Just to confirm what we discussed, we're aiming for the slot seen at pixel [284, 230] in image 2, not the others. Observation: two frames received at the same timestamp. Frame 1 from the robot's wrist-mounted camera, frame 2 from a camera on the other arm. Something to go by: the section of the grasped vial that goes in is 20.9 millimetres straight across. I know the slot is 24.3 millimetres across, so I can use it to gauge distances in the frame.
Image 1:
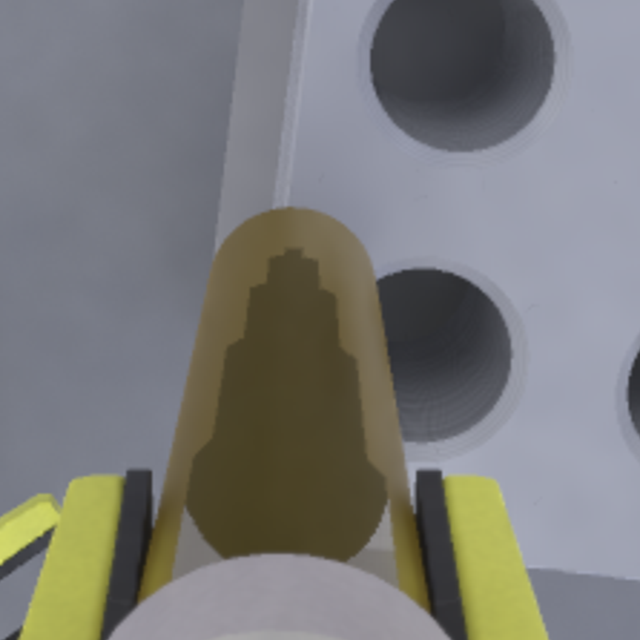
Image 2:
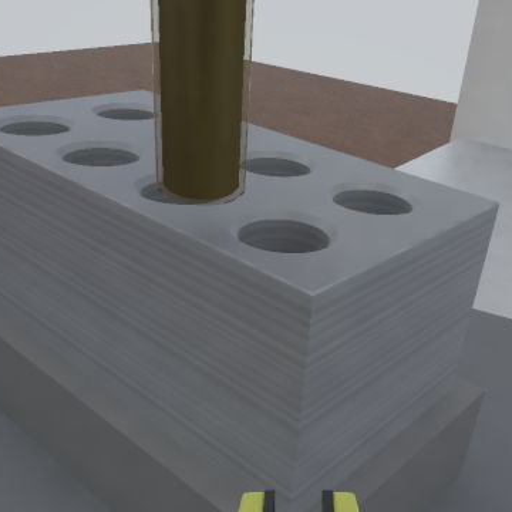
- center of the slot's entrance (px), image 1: [423, 360]
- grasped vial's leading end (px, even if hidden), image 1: [292, 286]
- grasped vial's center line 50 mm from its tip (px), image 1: [288, 433]
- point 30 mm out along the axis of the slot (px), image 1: [445, 438]
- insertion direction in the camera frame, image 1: [0.00, -0.13, 0.99]
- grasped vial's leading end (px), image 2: [201, 190]
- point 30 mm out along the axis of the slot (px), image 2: [293, 110]
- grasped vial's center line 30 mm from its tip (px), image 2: [202, 54]
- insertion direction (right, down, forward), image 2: [-0.08, 0.84, 0.54]
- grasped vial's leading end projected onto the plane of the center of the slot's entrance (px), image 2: [201, 235]
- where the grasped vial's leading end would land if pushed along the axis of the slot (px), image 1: [291, 264]
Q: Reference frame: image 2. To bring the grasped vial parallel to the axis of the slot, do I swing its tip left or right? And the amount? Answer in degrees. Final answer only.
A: right, 1°
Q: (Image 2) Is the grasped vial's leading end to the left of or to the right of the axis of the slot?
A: left
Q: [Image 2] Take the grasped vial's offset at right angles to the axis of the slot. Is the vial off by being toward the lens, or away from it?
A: Toward the lens, 6.0 mm.
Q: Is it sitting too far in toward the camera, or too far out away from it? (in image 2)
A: Too far in toward the camera
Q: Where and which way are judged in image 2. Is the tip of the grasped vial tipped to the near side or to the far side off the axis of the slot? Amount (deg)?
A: far side, 1°
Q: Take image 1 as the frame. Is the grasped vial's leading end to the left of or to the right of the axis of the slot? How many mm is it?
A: left, 15.0 mm
